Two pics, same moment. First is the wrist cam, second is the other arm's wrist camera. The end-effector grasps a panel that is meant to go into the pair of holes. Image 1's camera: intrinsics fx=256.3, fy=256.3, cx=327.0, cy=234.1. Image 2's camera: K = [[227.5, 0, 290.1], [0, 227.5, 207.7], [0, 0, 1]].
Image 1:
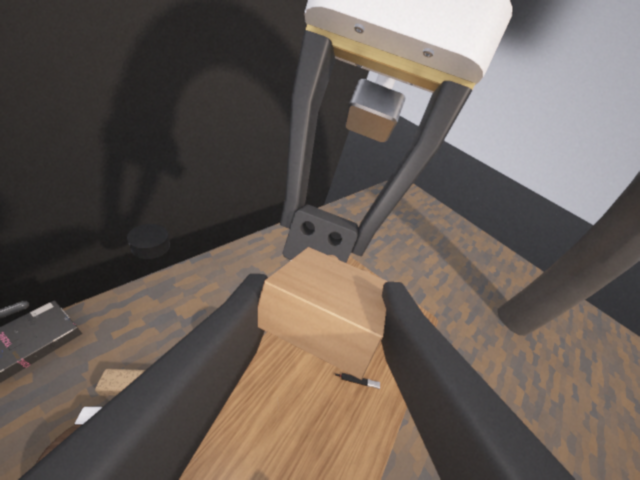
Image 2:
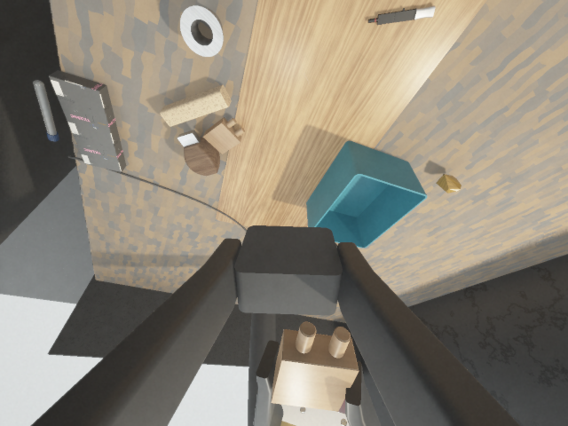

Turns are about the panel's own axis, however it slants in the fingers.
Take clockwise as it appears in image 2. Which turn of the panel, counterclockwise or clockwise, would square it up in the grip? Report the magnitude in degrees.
Clockwise, 16°
